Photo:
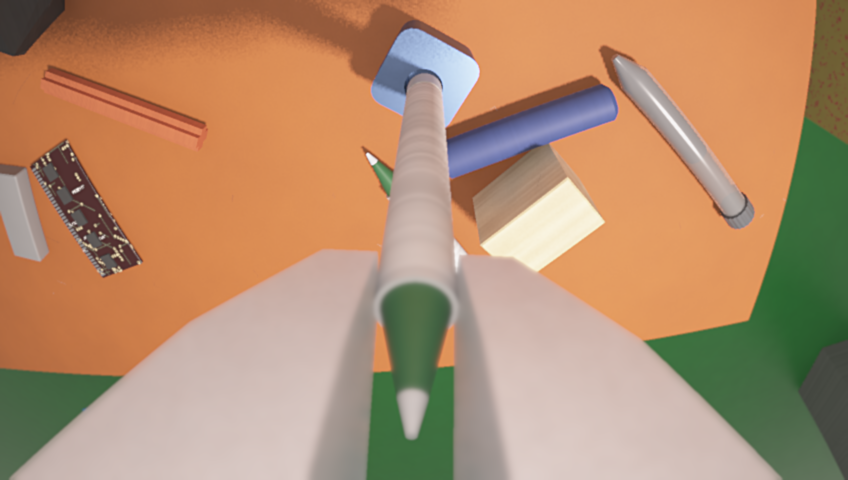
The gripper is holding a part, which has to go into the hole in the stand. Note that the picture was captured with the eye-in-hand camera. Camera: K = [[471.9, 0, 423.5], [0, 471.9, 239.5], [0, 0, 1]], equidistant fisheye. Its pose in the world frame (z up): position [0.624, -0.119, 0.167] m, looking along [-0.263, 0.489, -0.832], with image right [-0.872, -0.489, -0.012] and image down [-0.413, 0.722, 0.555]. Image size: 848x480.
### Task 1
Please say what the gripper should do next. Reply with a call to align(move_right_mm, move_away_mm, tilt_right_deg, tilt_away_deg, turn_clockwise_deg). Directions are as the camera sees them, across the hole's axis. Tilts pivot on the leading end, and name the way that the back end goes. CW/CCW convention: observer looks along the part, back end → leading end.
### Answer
align(-0.4, 0.2, 0, 0, 0)

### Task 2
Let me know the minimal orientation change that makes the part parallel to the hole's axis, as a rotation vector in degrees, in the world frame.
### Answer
[0, 0, 0]

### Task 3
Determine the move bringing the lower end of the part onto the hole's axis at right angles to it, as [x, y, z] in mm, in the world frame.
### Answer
[0.3, 0.3, 0.0]

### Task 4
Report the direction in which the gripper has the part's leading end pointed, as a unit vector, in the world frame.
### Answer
[0.00, 0.00, -1.00]
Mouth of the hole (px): (423, 87)
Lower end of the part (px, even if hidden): (424, 89)
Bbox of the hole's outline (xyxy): [404, 68, 442, 105]
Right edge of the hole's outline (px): (442, 88)
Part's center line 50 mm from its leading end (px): (422, 151)
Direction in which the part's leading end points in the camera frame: [0.01, -0.56, 0.83]
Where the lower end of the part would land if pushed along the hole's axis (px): (424, 86)
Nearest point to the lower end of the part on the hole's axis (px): (423, 89)
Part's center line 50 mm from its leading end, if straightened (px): (422, 151)
